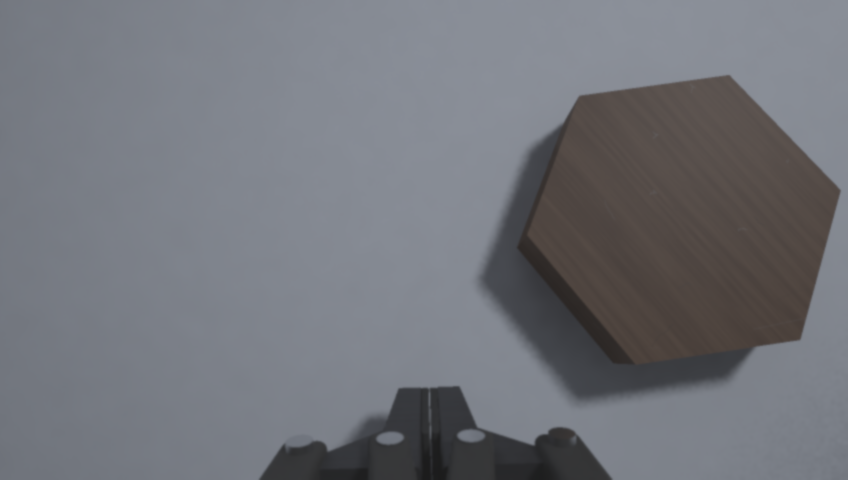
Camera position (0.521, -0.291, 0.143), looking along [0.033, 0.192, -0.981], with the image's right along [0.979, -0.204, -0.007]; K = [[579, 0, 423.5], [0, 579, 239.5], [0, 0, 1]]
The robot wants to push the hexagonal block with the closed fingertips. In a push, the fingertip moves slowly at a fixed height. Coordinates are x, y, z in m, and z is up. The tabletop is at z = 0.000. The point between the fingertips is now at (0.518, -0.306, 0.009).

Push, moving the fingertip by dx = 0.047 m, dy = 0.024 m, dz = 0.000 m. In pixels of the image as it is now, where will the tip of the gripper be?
(605, 275)

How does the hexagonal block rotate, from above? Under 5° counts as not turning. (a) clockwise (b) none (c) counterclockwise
b

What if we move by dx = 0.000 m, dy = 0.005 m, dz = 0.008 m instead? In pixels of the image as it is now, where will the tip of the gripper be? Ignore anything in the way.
(425, 403)

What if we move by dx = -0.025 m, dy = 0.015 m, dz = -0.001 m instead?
(310, 379)
